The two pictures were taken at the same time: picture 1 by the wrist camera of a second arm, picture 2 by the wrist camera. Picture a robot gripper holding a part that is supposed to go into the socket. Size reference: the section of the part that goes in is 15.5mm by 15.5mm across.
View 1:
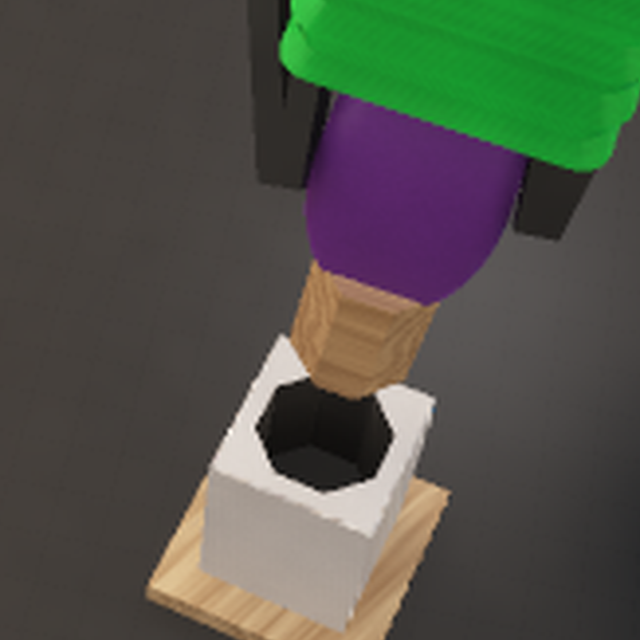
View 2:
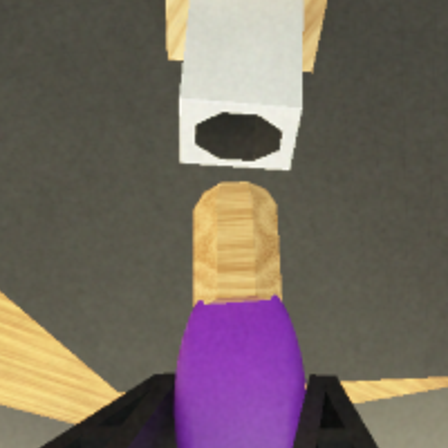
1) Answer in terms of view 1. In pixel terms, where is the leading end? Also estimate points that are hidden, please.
(347, 355)
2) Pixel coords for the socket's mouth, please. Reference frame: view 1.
(325, 431)
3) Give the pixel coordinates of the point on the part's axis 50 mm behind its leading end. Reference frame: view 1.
(439, 111)
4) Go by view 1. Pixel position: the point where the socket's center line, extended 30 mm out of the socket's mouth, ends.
(352, 309)
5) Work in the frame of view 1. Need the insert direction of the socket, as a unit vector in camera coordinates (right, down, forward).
[-0.02, 0.48, 0.88]
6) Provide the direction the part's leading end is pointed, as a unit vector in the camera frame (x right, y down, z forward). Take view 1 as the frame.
[-0.09, 0.45, 0.89]
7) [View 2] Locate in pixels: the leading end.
(236, 197)
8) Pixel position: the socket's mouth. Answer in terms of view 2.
(238, 137)
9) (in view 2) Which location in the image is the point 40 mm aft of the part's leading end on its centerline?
(241, 402)
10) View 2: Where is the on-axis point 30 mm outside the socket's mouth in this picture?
(230, 270)
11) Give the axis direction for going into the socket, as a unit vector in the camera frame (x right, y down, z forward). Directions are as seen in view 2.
[-0.03, -0.86, 0.50]
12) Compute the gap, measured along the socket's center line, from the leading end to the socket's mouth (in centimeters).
1.56 cm
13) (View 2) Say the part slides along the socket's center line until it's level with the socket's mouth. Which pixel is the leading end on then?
(239, 130)
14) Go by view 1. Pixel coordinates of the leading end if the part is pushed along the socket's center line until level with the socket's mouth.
(333, 416)
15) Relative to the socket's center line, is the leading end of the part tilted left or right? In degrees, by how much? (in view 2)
left, 4°
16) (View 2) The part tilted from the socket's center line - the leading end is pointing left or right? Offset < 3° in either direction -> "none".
left
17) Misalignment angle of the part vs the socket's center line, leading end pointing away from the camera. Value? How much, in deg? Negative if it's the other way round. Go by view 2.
0
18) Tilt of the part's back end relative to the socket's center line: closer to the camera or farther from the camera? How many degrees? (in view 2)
0°
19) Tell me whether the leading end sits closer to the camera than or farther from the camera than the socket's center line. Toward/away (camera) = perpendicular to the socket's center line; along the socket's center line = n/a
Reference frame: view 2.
closer
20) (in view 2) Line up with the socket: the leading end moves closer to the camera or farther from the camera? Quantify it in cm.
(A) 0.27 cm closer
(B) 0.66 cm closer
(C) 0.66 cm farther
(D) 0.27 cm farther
D
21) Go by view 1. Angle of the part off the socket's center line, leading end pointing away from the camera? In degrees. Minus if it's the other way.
1
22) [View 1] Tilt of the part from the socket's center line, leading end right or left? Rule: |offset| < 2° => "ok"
left
